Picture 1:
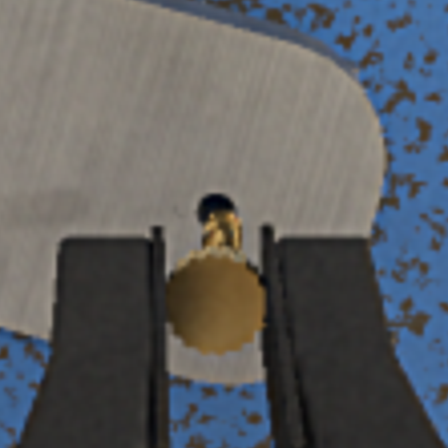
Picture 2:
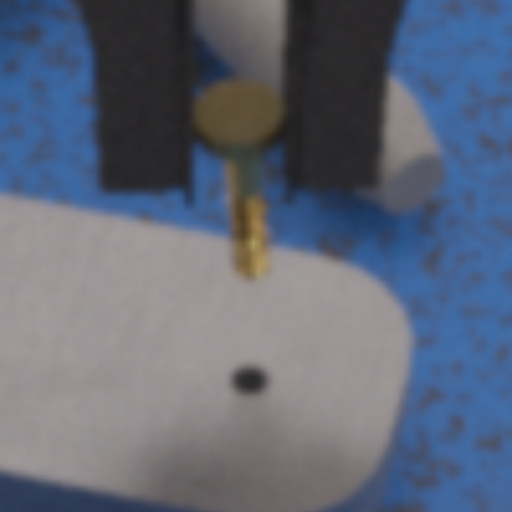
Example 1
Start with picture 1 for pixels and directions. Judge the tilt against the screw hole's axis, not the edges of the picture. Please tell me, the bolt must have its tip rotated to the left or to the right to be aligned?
To the left.

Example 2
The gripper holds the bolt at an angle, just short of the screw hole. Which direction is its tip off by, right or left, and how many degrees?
Right, 4 degrees

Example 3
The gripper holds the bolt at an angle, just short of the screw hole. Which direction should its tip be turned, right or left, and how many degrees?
Left, 4 degrees

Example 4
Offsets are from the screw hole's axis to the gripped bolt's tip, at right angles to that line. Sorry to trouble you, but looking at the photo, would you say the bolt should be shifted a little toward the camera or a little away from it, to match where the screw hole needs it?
away

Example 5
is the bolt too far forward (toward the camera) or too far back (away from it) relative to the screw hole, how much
too far forward, 2.1 mm
